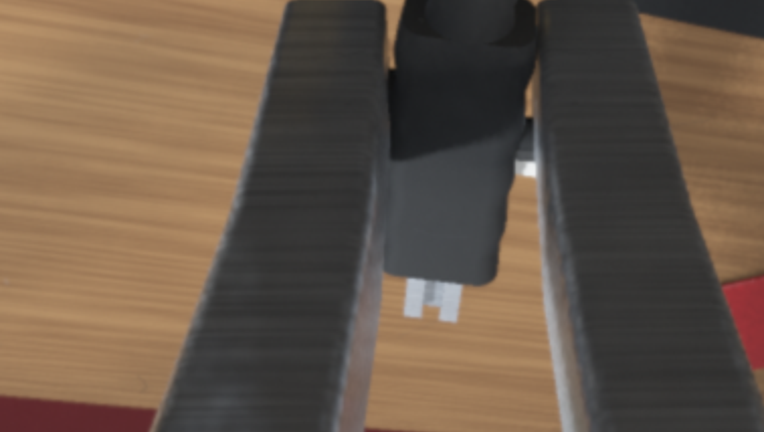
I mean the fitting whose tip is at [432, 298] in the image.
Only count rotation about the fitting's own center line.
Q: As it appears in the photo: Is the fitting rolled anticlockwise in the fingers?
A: No

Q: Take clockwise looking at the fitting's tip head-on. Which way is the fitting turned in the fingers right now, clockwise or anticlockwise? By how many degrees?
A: 5° anticlockwise

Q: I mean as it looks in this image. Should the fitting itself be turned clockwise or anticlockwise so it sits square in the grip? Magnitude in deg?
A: 5° anticlockwise
